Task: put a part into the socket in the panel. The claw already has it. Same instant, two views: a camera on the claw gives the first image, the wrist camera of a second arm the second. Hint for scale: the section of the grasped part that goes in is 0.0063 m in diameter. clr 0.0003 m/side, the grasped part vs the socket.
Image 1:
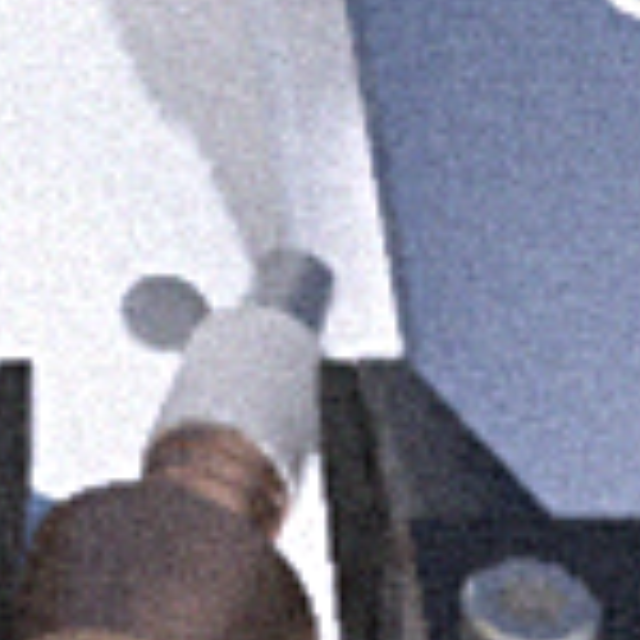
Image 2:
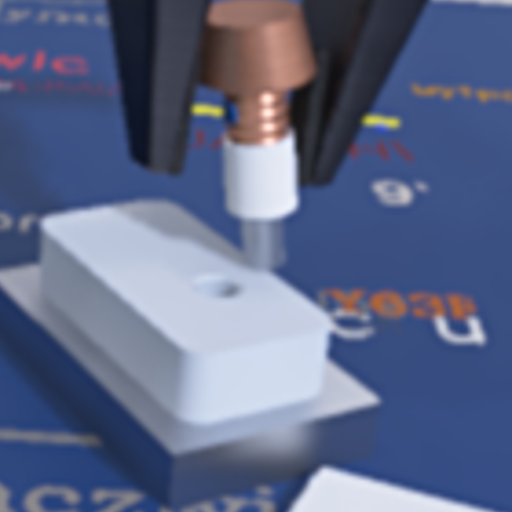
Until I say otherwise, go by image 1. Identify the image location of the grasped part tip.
[295, 280]
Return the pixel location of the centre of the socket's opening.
[164, 314]
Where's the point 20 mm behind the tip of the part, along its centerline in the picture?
[220, 475]
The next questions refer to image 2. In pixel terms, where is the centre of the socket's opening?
[217, 286]
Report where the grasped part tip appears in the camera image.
[264, 262]
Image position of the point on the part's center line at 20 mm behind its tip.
[257, 141]
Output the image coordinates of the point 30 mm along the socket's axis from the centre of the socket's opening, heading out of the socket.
[234, 96]
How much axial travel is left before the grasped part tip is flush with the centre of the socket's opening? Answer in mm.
0.8 mm
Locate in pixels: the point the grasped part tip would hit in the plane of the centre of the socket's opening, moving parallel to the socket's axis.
[263, 266]
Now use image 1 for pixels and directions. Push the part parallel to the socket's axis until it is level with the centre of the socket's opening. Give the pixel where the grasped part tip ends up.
[296, 273]
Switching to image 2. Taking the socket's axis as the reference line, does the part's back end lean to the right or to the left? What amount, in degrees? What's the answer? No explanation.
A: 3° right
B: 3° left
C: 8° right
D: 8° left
D
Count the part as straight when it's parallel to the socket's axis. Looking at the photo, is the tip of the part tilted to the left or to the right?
To the right.
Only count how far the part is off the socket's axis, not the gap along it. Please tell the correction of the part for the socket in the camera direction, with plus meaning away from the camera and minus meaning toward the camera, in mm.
-8.7 mm
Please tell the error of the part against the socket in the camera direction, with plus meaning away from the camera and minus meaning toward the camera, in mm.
+8.7 mm
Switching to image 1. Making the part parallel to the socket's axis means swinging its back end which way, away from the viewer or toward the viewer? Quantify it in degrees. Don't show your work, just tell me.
1° away
